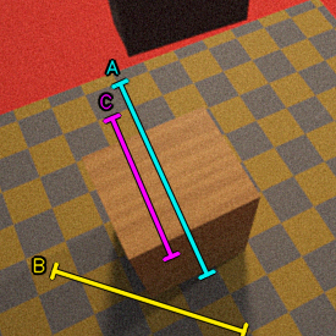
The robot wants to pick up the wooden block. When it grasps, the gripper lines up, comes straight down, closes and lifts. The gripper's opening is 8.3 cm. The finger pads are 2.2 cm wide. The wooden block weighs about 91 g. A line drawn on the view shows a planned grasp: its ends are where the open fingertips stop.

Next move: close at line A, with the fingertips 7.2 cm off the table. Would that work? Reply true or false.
false
